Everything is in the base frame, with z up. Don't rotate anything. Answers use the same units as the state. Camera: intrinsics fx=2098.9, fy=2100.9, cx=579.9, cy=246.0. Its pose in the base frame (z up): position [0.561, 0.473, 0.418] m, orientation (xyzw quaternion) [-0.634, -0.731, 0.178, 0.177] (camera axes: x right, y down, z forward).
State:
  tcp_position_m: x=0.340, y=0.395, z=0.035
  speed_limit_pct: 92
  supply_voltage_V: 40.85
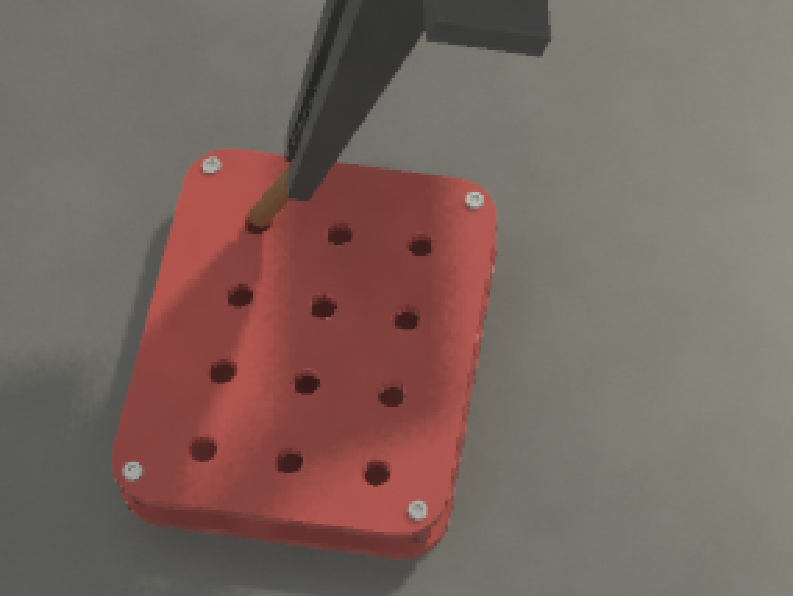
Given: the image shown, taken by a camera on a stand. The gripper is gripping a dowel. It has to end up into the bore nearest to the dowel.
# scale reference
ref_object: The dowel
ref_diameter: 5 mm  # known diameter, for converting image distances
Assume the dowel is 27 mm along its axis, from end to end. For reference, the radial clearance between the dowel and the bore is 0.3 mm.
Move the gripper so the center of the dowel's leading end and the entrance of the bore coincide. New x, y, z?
x=0.339, y=0.394, z=0.032
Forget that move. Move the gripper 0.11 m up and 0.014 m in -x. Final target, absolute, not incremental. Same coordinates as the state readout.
x=0.326, y=0.395, z=0.145
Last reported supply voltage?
40.85 V
